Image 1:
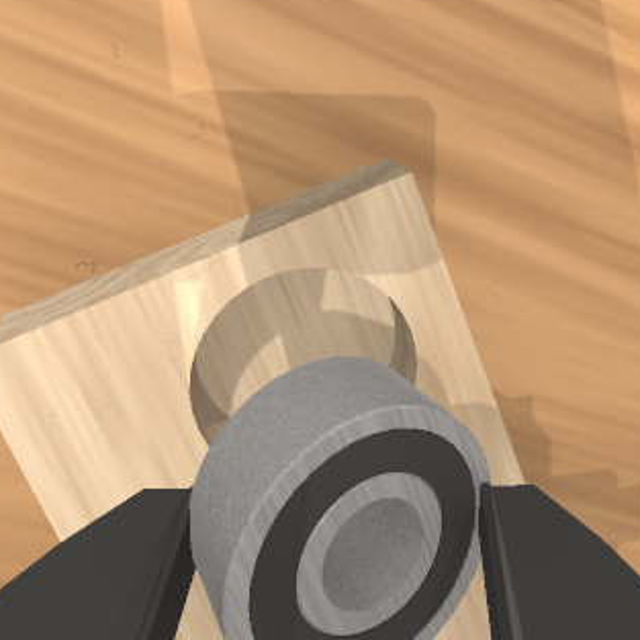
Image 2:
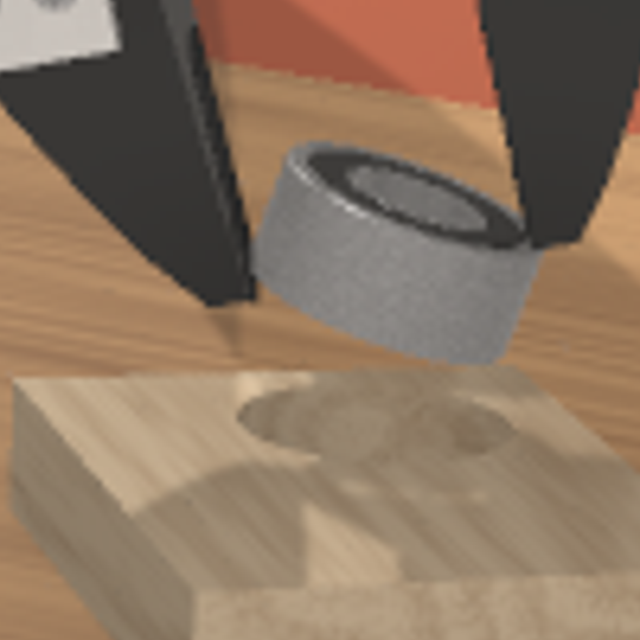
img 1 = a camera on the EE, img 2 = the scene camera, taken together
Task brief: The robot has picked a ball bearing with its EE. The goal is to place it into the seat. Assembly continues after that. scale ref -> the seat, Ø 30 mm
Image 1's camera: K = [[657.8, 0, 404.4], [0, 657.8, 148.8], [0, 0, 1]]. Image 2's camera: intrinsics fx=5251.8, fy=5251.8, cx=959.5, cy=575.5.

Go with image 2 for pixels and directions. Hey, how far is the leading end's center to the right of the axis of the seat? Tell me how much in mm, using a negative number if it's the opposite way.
-0.6
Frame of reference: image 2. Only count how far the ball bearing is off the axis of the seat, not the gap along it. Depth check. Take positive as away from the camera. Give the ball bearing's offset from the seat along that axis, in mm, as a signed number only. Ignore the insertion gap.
-5.5
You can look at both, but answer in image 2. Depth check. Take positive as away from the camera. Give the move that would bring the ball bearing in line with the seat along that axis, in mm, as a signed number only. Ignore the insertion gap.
+5.5
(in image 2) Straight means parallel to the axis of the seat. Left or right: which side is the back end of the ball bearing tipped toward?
Right
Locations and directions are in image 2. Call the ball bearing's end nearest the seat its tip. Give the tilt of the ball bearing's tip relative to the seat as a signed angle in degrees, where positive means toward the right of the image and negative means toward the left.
-16.7°
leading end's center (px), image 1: [320, 483]
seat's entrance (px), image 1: [308, 377]
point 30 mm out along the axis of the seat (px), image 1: [345, 528]
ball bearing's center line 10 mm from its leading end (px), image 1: [362, 537]
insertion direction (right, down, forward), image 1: [-0.25, -0.11, 0.96]
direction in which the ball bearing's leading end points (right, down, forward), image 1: [-0.52, -0.11, 0.85]
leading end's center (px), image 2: [377, 305]
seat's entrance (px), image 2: [376, 422]
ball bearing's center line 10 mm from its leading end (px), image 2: [409, 220]
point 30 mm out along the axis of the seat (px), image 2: [391, 153]
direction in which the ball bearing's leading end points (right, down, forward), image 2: [-0.37, 0.89, 0.28]
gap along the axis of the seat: 14.6 mm
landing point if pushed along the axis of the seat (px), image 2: [370, 436]
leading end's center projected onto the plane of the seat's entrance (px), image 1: [306, 417]
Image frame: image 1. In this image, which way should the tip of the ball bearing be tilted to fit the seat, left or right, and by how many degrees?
Right, 16.3 degrees
